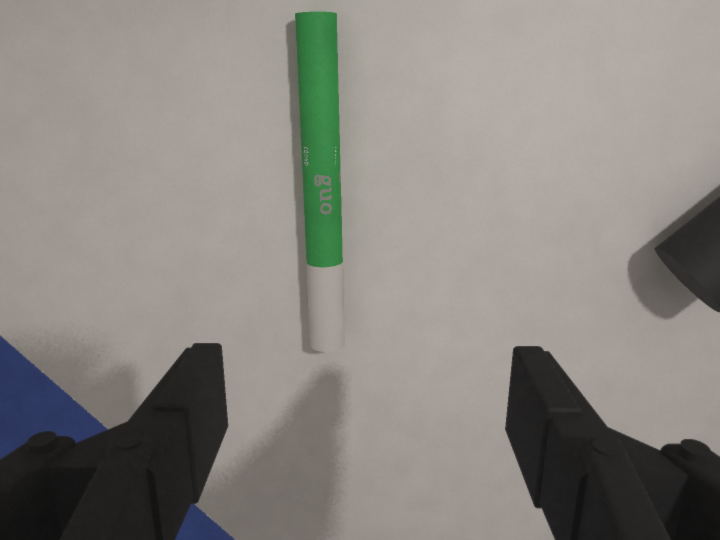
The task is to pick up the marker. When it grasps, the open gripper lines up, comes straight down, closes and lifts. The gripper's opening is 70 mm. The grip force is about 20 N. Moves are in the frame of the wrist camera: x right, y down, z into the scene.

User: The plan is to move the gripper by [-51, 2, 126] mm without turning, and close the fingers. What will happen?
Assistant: A finger hits the marker on the way in.
